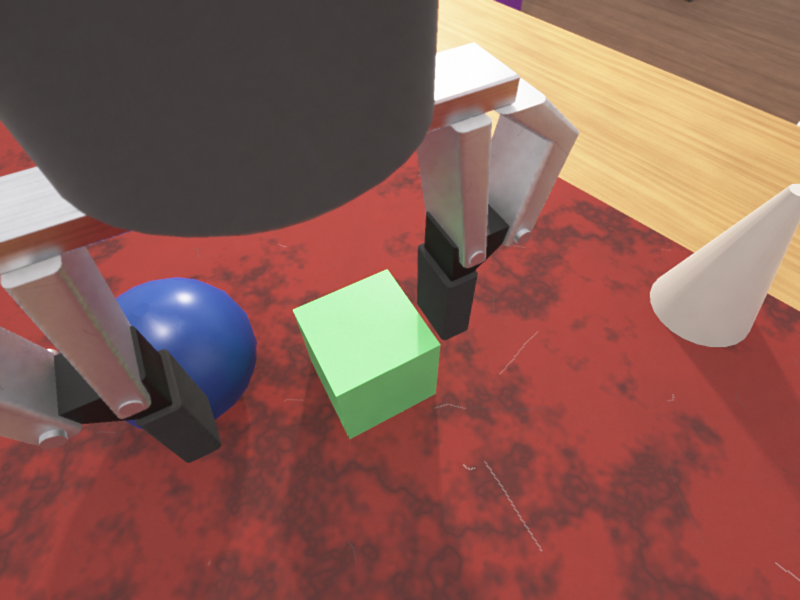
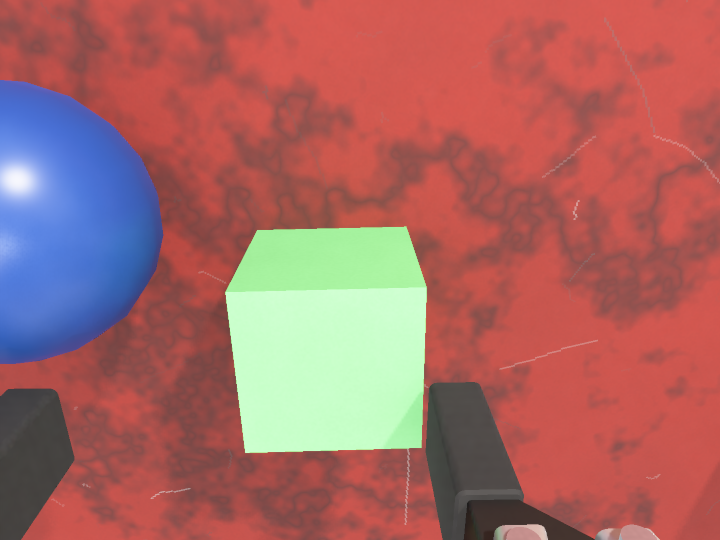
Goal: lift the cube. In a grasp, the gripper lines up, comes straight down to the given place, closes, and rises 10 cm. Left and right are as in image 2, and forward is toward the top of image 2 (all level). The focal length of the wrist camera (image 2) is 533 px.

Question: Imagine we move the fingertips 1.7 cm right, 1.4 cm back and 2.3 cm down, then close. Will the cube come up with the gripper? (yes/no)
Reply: yes

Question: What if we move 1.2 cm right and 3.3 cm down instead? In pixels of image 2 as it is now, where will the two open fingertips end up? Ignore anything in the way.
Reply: (174, 342) and (453, 338)

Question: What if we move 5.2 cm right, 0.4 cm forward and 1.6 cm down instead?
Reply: (327, 362) and (643, 358)

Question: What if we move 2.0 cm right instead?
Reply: (167, 424) and (523, 418)

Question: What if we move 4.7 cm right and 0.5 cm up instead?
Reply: (299, 440) and (669, 434)

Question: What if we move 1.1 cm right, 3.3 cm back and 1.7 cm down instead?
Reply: (169, 487) and (453, 482)
